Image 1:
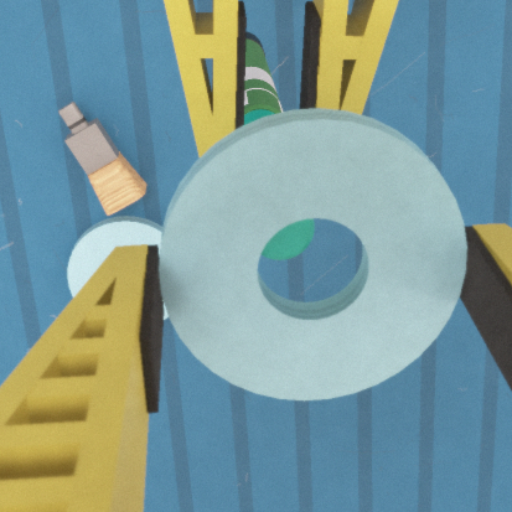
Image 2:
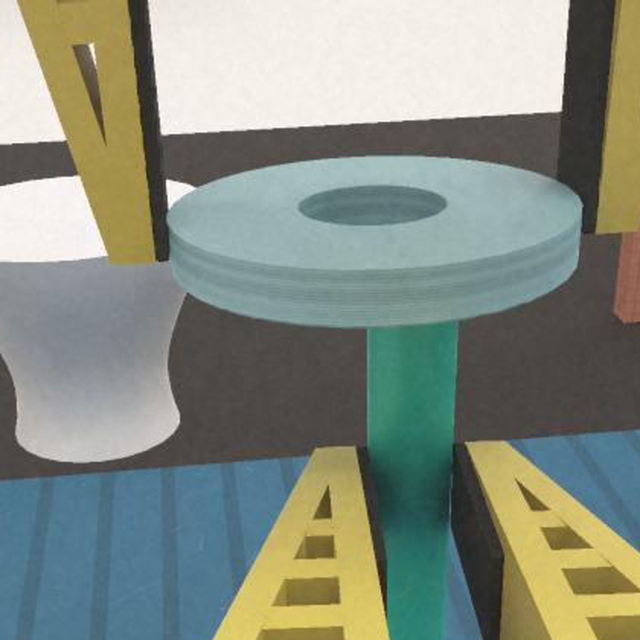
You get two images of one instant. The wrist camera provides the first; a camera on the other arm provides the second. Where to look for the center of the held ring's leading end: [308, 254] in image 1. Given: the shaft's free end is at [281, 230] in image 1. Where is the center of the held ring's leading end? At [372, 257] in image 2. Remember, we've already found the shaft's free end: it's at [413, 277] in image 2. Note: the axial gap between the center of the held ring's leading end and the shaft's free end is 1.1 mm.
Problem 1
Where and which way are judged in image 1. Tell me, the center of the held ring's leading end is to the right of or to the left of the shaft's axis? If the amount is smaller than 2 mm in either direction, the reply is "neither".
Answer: right
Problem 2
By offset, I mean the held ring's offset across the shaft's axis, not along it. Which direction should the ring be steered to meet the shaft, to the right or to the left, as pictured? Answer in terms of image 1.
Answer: It should be steered to the left.
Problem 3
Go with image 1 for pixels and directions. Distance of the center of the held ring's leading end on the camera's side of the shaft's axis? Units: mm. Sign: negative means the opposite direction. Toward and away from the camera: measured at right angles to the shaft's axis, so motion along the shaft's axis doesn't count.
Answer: -3.8
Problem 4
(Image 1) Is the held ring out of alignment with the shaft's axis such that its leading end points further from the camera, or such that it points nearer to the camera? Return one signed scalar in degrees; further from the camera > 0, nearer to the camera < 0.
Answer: -3
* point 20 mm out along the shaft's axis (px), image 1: [294, 291]
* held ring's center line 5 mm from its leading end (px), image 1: [313, 270]
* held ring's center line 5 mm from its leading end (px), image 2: [372, 205]
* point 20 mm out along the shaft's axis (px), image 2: [418, 56]
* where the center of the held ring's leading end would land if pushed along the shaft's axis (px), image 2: [372, 268]
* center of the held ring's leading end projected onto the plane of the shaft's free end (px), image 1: [308, 251]
